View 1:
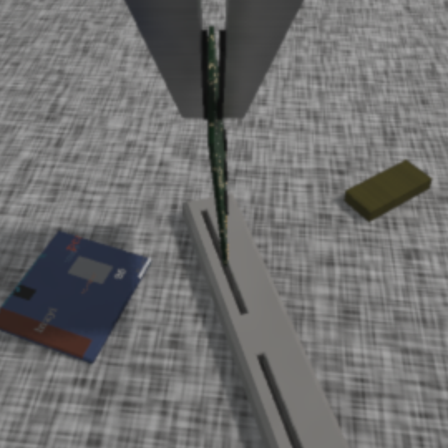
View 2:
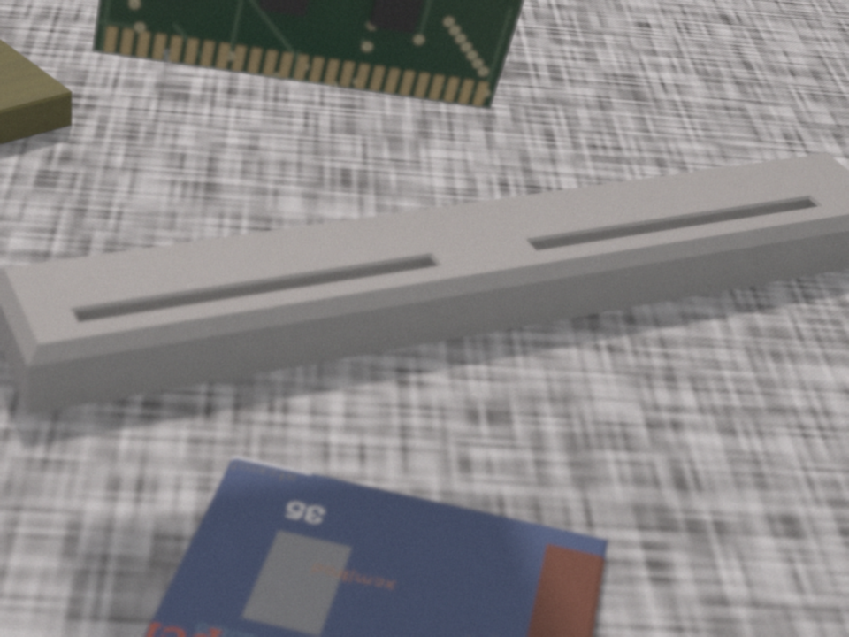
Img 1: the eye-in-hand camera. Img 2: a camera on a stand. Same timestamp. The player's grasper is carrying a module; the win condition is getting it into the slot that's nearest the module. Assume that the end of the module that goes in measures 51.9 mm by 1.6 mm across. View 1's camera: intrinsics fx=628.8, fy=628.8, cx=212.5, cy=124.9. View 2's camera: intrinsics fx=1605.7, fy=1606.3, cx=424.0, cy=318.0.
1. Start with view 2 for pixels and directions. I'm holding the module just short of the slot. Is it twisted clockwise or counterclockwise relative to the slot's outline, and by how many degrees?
Clockwise, 17 degrees.
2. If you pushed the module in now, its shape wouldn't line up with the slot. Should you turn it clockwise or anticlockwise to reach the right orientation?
Turn it anticlockwise.
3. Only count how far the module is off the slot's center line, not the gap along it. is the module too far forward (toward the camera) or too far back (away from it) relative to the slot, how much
too far back, 1 mm
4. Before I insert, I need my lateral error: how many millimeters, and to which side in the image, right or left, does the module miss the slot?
2 mm, right
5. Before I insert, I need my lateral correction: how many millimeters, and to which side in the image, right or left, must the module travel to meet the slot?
2 mm, left
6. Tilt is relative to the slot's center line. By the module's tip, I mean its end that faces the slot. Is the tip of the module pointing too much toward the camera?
No
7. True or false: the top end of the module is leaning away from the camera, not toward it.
False
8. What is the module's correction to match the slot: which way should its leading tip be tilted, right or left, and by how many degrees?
Right, 7 degrees
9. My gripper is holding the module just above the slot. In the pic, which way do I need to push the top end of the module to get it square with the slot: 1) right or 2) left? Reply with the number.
2
